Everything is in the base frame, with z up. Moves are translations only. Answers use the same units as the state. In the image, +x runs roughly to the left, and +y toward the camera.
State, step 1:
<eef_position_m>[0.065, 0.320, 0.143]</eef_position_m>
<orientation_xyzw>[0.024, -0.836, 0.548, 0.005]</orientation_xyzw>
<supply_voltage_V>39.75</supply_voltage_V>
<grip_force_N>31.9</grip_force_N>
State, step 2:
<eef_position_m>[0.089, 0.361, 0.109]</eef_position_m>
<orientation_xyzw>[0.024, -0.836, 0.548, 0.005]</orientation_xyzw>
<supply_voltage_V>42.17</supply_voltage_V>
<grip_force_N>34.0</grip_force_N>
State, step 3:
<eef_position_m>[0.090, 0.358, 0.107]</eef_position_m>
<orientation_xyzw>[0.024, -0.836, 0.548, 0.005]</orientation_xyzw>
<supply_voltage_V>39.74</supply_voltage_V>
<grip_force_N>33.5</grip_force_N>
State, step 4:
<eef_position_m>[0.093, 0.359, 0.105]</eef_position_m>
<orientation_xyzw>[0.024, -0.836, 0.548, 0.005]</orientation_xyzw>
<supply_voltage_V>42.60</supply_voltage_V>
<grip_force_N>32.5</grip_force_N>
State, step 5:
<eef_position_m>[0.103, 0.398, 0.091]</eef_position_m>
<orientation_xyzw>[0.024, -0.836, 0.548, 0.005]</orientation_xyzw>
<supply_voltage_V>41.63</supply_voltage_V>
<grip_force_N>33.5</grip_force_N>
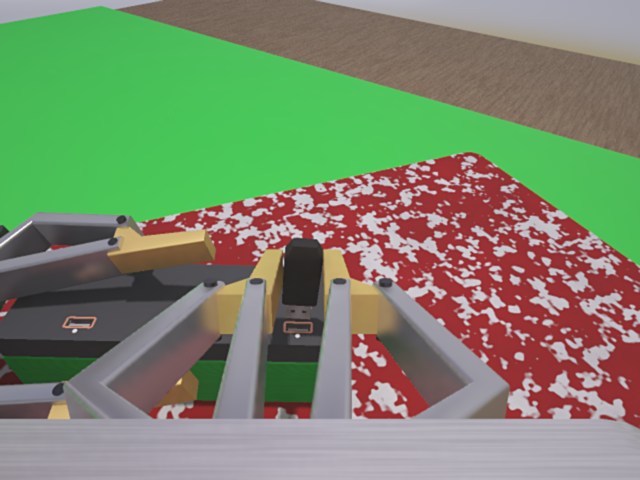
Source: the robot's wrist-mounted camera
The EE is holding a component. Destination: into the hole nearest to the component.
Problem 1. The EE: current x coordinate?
0.103
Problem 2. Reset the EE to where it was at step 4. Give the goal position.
[0.093, 0.359, 0.105]
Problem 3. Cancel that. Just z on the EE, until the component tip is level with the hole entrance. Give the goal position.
[0.103, 0.398, 0.086]
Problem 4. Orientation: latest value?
[0.024, -0.836, 0.548, 0.005]
